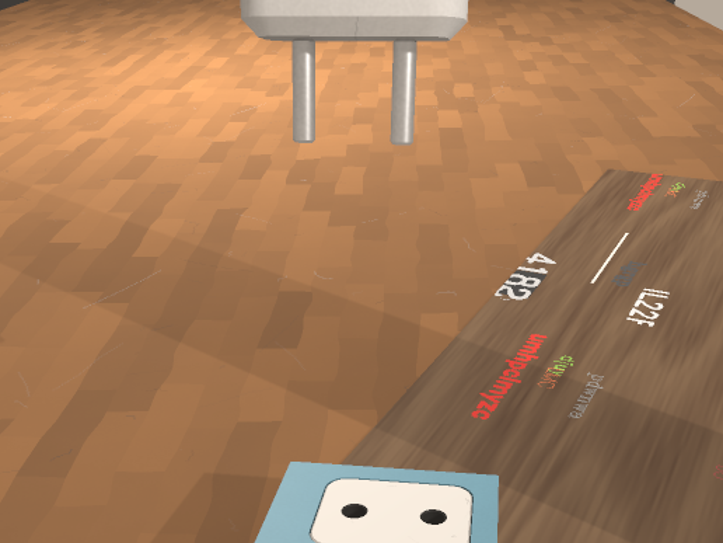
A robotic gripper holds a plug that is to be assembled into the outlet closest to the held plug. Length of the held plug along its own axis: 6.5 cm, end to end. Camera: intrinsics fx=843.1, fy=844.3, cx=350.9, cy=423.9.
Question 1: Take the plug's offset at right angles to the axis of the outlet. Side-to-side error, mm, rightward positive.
-8 mm

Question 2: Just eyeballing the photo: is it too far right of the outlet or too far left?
It's too far left.

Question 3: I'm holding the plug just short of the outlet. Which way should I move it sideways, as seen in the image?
Right.

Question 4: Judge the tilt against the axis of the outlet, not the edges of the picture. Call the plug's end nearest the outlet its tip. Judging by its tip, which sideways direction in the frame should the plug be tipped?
Right

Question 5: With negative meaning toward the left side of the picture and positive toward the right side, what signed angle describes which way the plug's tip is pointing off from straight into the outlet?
-2°

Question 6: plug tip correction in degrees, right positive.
2

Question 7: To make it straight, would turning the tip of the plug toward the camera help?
No

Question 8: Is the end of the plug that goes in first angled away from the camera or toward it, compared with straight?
toward

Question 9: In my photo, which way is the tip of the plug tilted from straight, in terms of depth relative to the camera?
Toward the camera
